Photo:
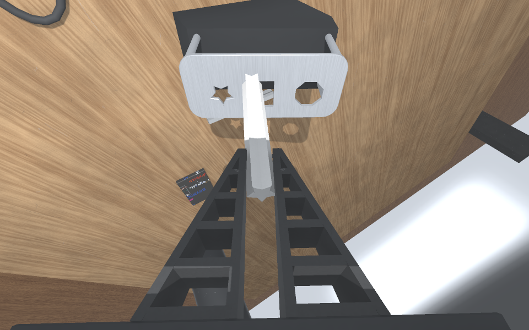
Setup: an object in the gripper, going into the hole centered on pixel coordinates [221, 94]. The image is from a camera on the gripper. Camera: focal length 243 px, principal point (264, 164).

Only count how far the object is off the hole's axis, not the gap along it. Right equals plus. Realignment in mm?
-18.2 mm
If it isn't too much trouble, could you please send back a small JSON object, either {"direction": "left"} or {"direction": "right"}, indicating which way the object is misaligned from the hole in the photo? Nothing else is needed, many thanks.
{"direction": "right"}
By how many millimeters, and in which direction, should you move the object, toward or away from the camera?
18.4 mm away from the camera
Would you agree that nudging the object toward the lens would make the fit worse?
Yes
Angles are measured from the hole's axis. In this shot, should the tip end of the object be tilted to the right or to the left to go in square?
It should be tilted to the right.
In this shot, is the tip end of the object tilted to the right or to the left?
It's tilted to the left.
